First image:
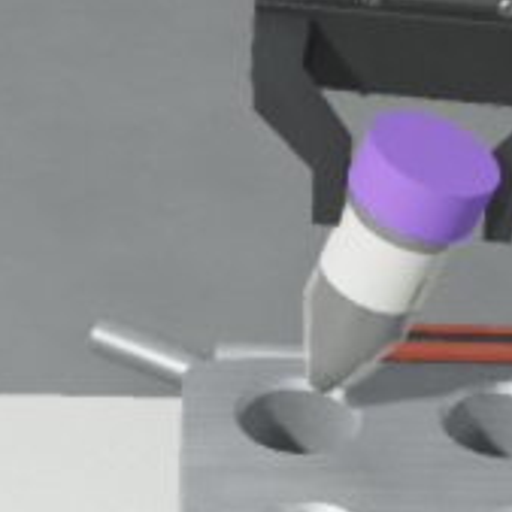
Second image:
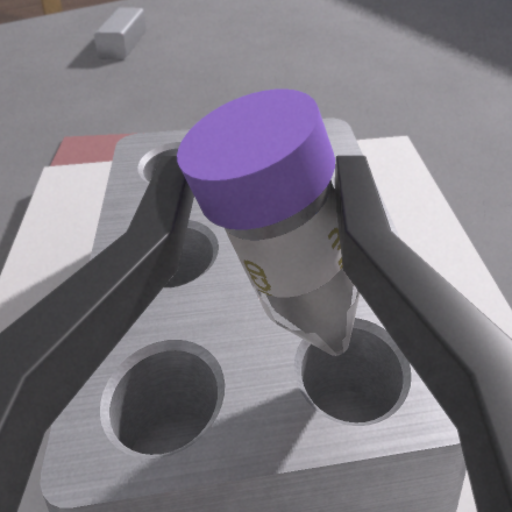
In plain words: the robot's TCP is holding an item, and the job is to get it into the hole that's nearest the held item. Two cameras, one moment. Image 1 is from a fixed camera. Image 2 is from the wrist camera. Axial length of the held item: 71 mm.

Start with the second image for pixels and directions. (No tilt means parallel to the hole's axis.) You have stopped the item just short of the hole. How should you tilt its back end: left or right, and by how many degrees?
Right, 17°

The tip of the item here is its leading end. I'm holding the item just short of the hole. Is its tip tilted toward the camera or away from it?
Away from the camera.

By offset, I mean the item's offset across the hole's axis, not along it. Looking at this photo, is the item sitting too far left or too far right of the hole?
It's sitting too far left.

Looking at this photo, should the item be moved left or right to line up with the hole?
It should be moved right.

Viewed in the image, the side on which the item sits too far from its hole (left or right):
Left
